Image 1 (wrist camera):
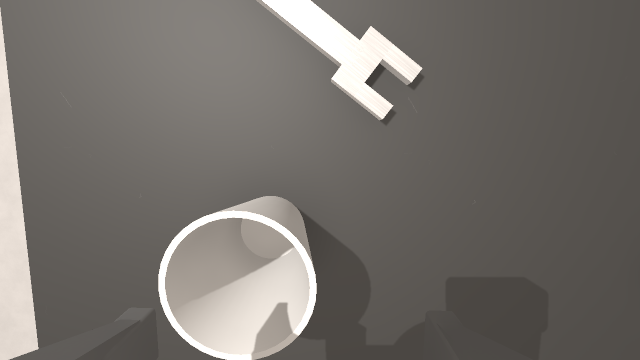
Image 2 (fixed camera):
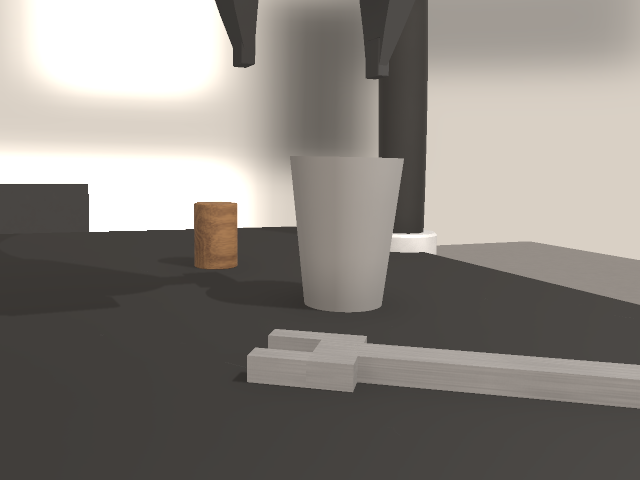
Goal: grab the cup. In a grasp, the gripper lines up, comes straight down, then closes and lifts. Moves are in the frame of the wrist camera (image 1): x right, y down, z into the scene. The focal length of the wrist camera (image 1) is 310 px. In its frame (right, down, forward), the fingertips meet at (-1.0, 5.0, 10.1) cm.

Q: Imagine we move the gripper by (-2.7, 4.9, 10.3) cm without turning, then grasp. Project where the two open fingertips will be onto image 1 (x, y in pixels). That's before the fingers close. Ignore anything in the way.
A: (198, 330) and (330, 331)

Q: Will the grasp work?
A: No.

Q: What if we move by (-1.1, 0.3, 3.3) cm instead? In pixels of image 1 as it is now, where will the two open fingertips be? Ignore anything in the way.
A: (172, 303) and (372, 305)

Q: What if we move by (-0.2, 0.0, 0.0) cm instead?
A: (152, 332) and (418, 335)
